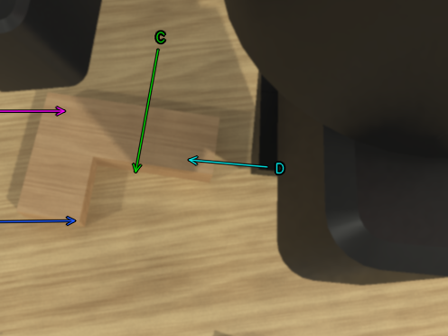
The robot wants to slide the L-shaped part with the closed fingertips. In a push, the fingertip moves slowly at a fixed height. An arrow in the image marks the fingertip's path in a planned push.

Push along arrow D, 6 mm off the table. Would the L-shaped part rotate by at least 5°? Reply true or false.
false
